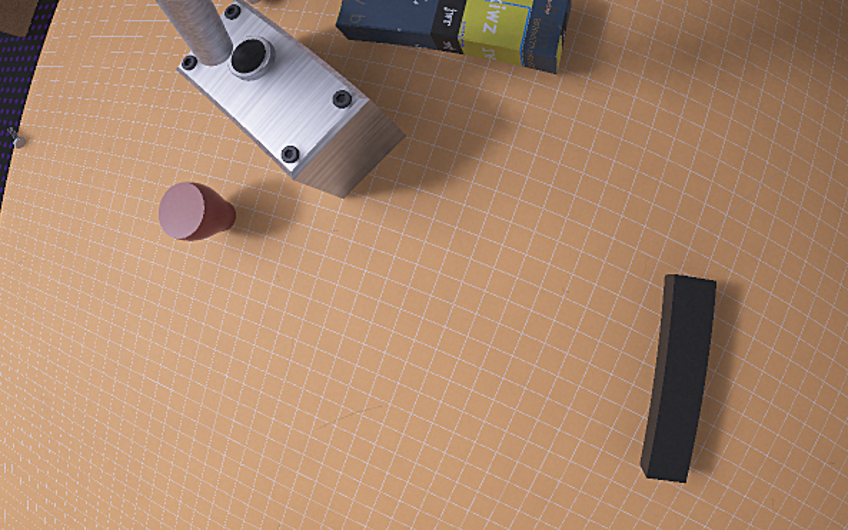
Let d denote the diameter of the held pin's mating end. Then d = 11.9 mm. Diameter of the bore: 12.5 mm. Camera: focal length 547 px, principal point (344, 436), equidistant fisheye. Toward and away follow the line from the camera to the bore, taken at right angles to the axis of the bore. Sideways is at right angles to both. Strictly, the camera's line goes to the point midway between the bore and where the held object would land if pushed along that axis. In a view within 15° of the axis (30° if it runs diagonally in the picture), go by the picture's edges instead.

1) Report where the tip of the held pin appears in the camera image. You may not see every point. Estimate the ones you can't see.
(215, 50)
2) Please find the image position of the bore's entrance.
(248, 56)
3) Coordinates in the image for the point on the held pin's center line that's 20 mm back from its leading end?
(199, 24)
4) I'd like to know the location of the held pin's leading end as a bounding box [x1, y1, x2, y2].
[200, 38, 229, 64]
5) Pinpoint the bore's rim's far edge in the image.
(235, 48)
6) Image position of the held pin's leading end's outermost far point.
(204, 43)
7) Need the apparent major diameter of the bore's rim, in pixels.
39 px
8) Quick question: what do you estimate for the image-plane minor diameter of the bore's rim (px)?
30 px
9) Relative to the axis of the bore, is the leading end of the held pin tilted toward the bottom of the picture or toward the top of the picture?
down
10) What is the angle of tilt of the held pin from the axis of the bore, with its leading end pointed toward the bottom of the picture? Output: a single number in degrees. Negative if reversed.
13
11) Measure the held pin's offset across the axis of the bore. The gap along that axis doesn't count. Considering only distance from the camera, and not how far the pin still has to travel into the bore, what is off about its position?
It is too far from the camera
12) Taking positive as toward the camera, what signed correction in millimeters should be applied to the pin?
+5 mm
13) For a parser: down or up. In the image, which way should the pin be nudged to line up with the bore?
up
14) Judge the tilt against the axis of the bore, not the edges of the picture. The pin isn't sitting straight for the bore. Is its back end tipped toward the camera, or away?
Toward
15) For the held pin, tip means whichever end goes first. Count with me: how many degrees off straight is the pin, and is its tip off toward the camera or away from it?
16 degrees, away from the camera.
